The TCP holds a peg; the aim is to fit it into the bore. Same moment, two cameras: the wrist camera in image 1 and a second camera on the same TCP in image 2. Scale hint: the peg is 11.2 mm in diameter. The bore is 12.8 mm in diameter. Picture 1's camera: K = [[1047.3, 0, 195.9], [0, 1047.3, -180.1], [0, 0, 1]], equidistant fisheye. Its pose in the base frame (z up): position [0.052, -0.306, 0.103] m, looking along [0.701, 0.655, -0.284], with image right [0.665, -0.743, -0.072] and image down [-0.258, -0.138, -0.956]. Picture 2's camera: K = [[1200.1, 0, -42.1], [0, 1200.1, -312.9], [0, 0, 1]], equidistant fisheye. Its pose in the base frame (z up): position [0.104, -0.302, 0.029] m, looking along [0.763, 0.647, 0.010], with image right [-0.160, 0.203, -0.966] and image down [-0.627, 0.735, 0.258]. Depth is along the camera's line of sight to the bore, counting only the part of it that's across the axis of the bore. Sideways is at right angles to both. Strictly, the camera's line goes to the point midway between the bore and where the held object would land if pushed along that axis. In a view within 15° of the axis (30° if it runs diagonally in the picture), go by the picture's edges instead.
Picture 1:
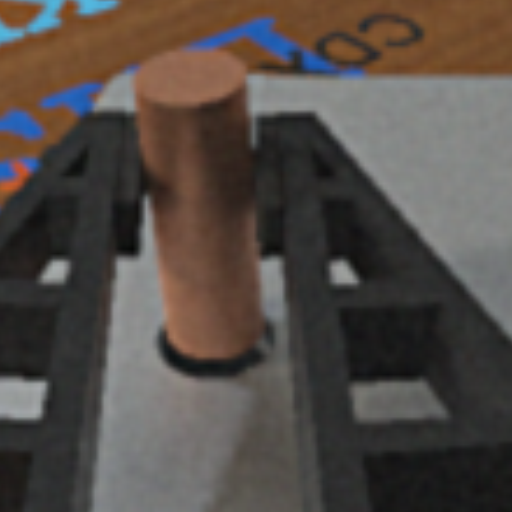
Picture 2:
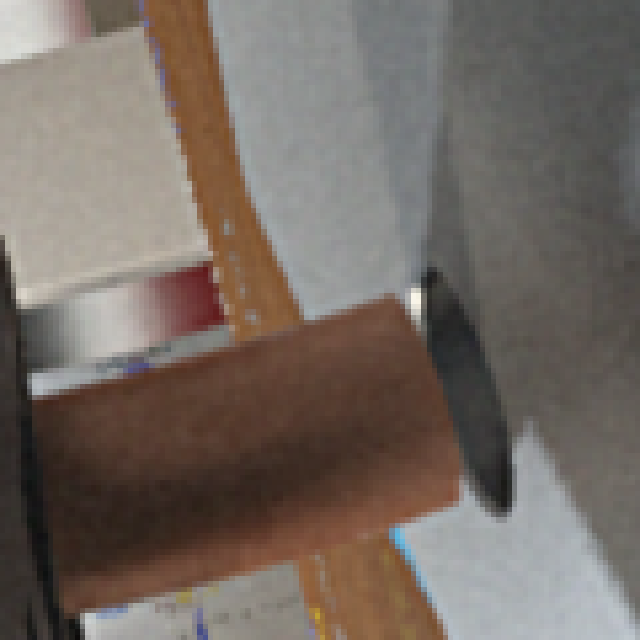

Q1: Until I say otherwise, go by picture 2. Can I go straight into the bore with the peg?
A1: Yes. It's lined up and straight, so slide it straight in.
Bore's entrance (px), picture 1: [215, 338]
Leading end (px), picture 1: [215, 325]
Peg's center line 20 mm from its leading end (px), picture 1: [201, 187]
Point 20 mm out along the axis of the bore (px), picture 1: [203, 204]
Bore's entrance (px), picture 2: [459, 391]
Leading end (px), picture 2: [421, 400]
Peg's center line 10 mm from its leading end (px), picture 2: [215, 466]
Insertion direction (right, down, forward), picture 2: [0.97, -0.26, -0.01]
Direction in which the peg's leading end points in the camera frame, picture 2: [0.96, -0.27, -0.02]
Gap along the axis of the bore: 1.8 mm
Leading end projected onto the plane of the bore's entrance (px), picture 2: [457, 386]
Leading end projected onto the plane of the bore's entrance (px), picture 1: [216, 336]
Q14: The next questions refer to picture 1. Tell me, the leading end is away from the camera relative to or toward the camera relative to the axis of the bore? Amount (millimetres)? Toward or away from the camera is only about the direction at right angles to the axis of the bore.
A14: Away, 0.3 mm
